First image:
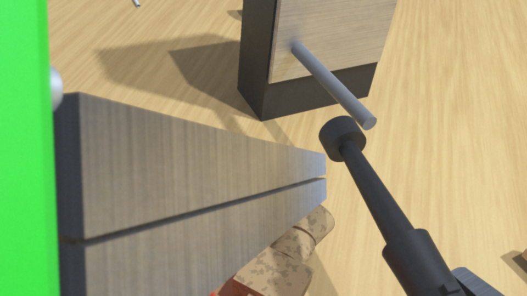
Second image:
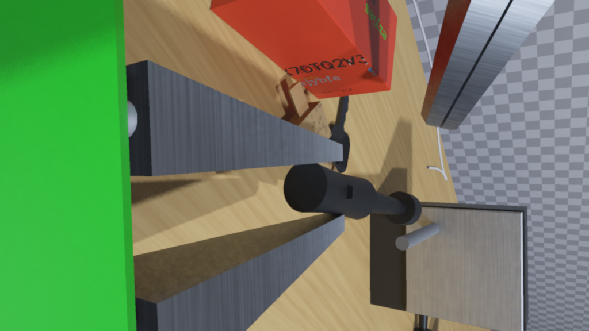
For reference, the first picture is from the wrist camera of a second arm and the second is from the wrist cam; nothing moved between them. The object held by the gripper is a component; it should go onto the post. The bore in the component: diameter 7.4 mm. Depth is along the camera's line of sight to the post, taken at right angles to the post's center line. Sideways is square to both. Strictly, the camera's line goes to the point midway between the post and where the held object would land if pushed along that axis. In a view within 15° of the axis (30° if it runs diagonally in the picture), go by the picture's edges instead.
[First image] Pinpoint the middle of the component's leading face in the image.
(337, 130)
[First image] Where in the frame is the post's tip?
(369, 123)
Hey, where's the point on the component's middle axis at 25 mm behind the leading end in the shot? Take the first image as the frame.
(364, 176)
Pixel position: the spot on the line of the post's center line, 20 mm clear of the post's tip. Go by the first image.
(400, 155)
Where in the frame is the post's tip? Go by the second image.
(402, 243)
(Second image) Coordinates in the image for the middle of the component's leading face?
(406, 209)
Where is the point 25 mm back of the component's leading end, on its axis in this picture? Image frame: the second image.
(386, 204)
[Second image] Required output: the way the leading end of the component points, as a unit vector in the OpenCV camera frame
[0.58, 0.17, 0.80]
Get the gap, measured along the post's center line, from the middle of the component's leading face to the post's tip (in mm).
1.3 mm
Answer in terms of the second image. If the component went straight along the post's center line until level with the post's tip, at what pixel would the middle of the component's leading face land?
(406, 209)
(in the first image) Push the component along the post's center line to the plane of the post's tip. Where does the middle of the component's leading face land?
(335, 128)
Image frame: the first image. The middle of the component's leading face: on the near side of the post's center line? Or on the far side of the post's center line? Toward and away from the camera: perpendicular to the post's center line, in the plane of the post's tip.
near side
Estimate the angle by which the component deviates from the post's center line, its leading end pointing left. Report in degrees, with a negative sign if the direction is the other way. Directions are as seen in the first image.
-8
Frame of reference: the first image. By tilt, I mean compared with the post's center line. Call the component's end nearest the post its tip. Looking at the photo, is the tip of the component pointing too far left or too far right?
It's pointing too far right.
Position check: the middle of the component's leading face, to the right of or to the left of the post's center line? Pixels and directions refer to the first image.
left
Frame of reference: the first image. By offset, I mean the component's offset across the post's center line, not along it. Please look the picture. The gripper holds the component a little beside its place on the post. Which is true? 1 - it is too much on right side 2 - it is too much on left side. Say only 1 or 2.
2
